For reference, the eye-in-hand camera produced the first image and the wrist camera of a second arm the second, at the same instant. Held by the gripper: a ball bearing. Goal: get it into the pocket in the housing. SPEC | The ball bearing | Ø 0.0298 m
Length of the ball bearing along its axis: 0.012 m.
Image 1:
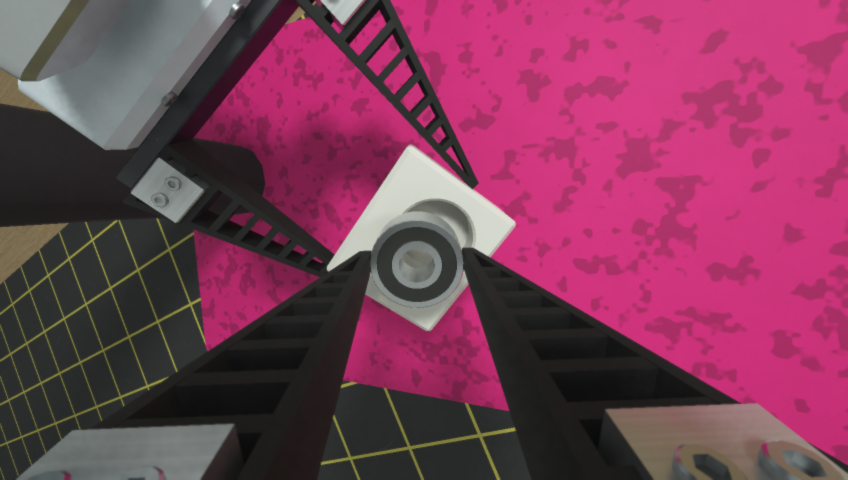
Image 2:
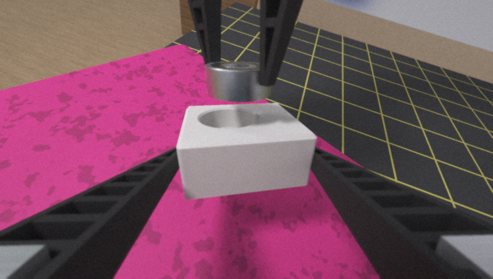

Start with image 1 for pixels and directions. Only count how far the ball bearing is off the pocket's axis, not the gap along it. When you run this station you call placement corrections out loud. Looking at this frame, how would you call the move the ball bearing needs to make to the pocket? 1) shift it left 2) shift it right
2
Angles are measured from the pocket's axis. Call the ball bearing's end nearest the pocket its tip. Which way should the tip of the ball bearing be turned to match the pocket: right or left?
Left
